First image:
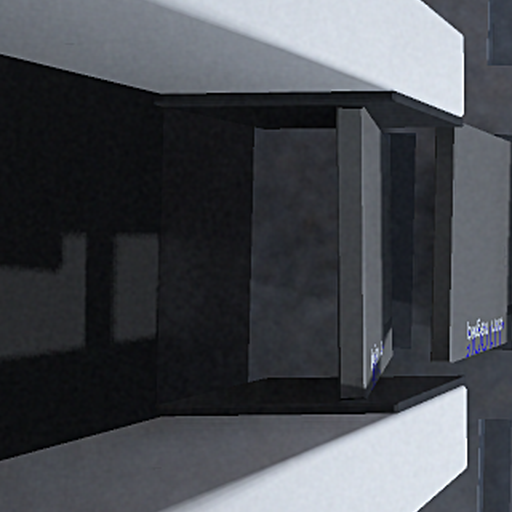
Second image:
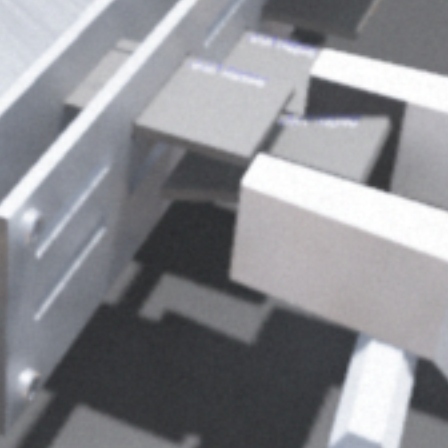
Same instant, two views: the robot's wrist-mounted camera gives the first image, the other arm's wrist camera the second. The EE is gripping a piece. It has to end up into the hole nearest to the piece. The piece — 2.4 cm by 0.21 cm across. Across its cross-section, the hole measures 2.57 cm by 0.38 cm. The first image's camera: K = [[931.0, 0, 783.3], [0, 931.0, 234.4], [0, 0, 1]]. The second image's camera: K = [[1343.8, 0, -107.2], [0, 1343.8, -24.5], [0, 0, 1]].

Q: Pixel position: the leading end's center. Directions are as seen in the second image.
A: (186, 155)
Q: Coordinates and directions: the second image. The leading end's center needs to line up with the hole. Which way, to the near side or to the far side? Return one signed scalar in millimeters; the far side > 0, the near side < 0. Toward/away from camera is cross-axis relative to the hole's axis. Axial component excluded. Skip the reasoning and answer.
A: -0.8
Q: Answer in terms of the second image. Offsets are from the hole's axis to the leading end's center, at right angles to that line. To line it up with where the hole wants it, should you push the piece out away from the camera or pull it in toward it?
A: Pull in
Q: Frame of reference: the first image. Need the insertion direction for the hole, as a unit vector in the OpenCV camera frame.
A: [-0.02, 0.01, 1.00]
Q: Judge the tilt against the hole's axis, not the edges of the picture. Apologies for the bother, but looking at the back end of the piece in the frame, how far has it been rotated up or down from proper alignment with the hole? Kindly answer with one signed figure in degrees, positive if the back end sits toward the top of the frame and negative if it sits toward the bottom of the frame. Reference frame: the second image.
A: +14°
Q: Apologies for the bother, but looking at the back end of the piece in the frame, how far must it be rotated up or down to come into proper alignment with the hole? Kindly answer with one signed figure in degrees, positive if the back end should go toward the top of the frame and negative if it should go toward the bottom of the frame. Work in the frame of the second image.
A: -14°
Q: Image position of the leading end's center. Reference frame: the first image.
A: (381, 250)
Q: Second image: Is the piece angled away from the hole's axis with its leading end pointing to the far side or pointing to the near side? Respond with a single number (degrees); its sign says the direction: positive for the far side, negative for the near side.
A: 11
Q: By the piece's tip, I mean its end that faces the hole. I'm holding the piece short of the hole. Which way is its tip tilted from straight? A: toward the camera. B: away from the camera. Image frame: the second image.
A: B
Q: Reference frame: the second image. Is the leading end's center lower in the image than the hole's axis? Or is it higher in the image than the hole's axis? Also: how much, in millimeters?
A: Higher, 0.9 mm
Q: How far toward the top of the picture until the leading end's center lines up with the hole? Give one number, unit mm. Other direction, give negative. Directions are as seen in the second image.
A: -0.9
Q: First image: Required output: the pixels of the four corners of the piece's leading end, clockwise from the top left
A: (370, 145), (390, 145), (392, 355), (372, 356)
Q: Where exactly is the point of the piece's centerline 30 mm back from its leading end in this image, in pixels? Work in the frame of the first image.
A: (353, 252)
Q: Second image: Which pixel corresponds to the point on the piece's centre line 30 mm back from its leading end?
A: (360, 159)
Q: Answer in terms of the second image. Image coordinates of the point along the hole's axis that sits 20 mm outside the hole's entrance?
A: (269, 186)
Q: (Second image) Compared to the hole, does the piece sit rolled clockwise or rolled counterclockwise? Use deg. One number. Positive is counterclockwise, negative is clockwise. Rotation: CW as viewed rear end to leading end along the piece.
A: 2
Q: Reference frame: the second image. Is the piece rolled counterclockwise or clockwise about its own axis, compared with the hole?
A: Counterclockwise
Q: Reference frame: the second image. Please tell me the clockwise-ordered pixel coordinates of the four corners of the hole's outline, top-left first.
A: (185, 107), (183, 124), (127, 200), (128, 181)
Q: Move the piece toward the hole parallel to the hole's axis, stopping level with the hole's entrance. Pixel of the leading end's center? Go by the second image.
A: (160, 147)
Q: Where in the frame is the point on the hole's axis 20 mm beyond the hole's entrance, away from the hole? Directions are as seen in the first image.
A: (315, 239)
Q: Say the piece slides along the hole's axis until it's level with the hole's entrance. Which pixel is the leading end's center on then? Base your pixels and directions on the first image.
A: (398, 250)
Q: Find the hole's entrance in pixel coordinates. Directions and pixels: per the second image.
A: (157, 151)
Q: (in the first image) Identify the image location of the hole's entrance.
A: (397, 240)
